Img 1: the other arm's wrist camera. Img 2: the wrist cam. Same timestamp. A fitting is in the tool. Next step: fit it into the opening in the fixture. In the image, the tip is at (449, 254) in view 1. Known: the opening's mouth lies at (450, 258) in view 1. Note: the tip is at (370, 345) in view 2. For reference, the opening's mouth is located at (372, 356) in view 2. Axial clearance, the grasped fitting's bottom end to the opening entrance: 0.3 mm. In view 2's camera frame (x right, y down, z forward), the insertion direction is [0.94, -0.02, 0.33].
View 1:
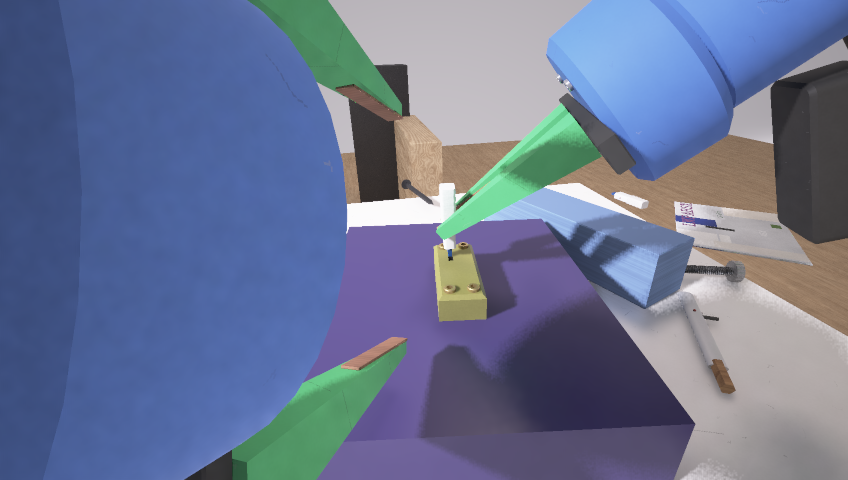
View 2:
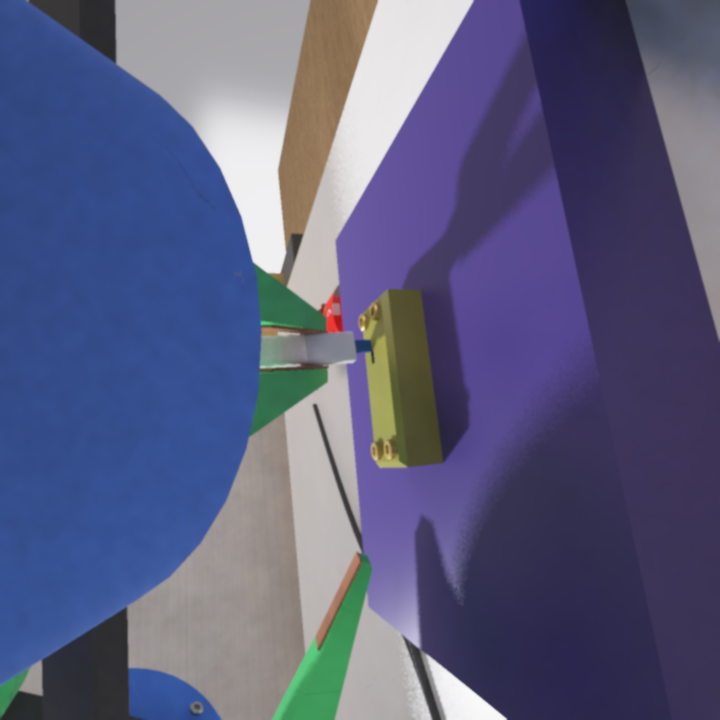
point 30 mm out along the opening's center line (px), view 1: (450, 206)
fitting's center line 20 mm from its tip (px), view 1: (448, 221)
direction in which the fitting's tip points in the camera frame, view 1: [0.06, 0.87, 0.48]
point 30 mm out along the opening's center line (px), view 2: (281, 358)
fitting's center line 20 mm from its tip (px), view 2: (311, 350)
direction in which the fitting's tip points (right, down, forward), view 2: [0.95, -0.08, 0.32]
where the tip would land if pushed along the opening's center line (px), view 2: (371, 345)
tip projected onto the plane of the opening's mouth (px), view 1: (449, 255)

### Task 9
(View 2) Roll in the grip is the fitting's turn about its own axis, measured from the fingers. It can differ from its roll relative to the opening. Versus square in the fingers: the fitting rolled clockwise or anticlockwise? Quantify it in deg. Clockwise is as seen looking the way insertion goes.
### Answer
Can't tell exactly from this view: somewhere between 11 degrees clockwise and 21 degrees anticlockwise. I'd look again from closer, or from another side.

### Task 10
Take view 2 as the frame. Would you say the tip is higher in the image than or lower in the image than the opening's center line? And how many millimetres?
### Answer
higher, 3.6 mm

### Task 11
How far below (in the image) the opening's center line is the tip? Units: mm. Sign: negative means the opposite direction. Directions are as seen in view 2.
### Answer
-3.6

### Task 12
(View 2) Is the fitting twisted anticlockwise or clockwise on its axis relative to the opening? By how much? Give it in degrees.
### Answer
Hard to tell from this view: probably between 27 degrees clockwise and 5 degrees anticlockwise. I'd look again from closer, or from another side.

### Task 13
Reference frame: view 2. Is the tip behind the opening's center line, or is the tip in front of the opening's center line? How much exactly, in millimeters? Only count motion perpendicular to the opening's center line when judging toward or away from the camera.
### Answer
behind, 1.0 mm

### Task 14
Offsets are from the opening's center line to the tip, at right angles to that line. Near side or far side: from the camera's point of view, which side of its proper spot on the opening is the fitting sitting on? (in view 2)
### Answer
Far side

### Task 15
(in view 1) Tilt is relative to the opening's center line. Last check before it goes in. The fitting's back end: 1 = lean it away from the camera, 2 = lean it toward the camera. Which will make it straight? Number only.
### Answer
1

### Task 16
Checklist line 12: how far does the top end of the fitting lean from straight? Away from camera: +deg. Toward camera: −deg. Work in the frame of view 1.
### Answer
-3°
